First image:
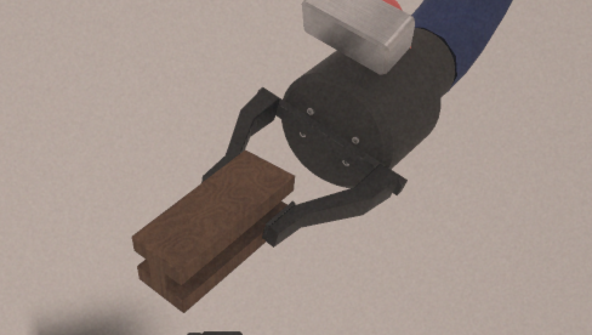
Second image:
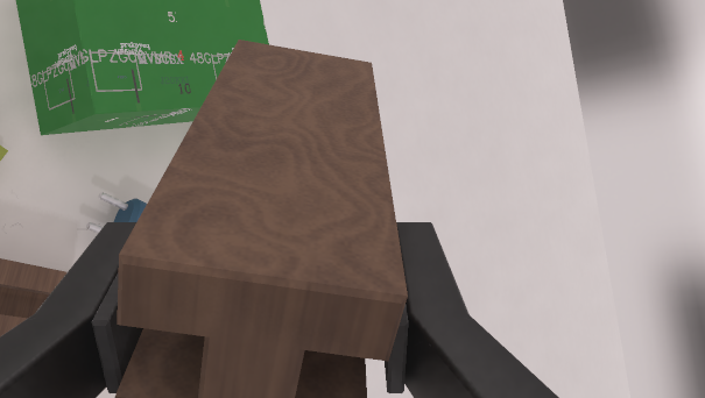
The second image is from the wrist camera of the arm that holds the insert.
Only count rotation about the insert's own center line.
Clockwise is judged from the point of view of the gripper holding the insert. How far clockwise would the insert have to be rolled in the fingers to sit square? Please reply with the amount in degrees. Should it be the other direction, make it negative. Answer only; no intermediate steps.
-10.3
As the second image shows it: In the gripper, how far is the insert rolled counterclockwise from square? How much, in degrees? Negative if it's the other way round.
-10.3
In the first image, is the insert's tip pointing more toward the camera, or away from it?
toward
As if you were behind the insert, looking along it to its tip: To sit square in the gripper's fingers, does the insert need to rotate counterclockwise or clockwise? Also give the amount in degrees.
counterclockwise, 10.3 degrees
